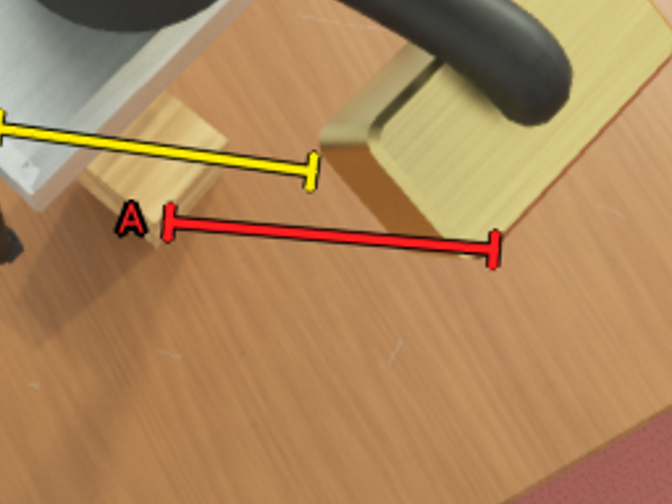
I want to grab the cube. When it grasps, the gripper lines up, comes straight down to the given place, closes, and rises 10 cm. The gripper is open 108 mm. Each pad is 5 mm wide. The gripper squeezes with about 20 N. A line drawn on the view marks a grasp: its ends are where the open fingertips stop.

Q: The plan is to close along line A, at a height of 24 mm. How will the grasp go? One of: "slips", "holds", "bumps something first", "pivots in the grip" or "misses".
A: bumps something first
